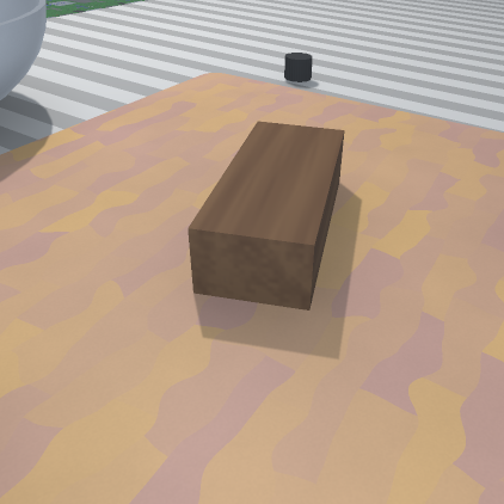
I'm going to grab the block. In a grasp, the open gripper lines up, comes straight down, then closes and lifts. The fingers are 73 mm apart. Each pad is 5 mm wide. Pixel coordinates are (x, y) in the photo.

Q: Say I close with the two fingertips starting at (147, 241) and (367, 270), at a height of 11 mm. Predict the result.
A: It's held firmly, and lifts cleanly.
